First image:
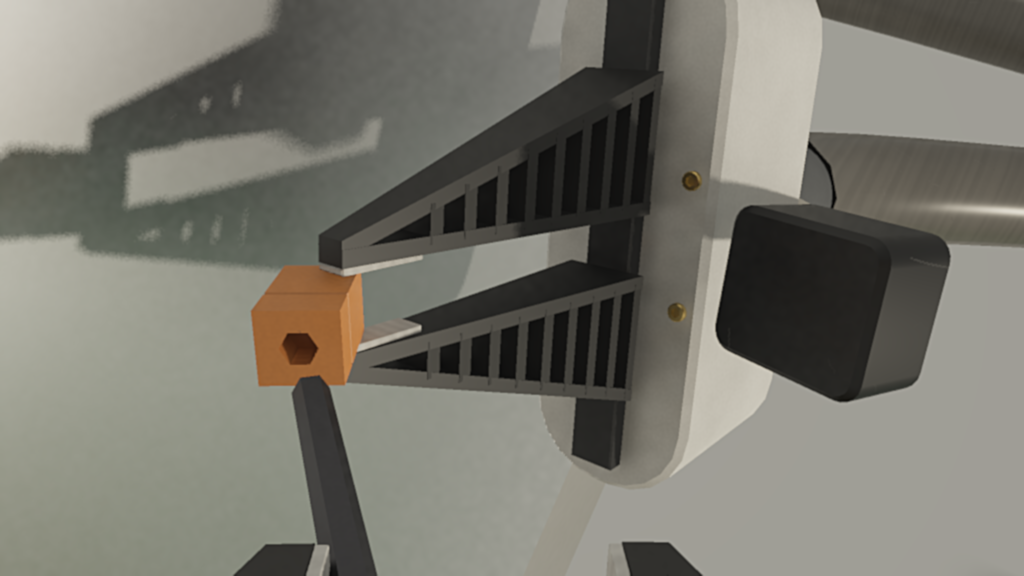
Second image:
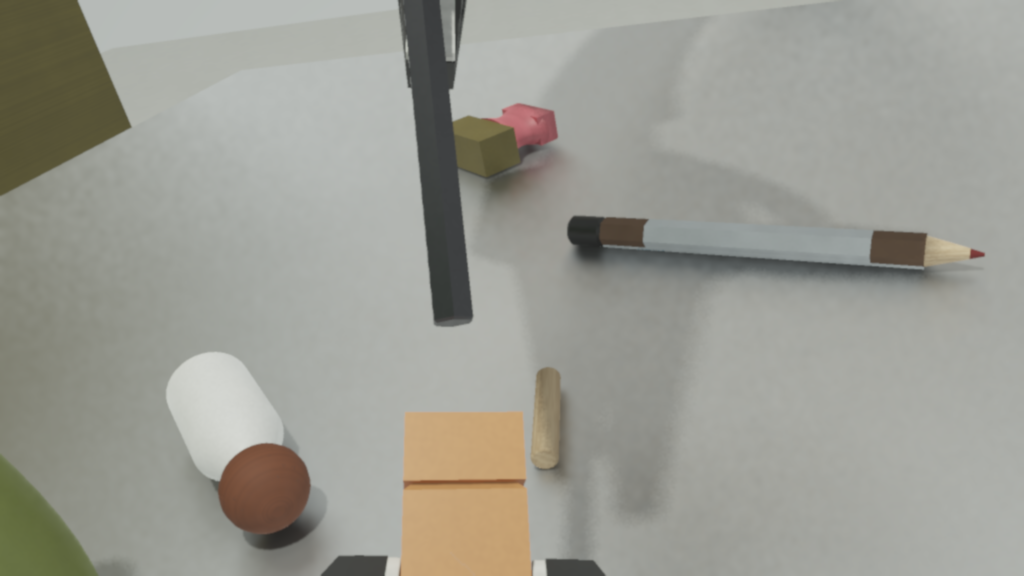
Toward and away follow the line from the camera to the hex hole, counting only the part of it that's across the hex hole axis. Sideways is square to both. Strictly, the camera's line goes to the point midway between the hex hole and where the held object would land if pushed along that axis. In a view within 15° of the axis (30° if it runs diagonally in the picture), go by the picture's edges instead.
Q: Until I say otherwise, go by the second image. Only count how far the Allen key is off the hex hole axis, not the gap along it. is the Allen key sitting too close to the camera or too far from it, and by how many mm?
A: too close to the camera, 4 mm
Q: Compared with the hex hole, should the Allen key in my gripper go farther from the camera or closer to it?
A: It should go farther from the camera.
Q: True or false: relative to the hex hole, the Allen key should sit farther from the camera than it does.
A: True
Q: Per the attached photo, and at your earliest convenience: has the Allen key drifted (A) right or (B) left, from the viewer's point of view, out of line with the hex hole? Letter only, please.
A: B
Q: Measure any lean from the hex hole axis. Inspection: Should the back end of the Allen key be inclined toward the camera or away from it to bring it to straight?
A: The back end should be inclined 17° away from the camera.
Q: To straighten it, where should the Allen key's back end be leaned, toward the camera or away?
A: It should be leaned away from the camera.
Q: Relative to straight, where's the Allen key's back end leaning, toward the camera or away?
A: It's leaning toward the camera.
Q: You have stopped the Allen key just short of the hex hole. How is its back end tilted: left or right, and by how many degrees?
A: Left, 5°
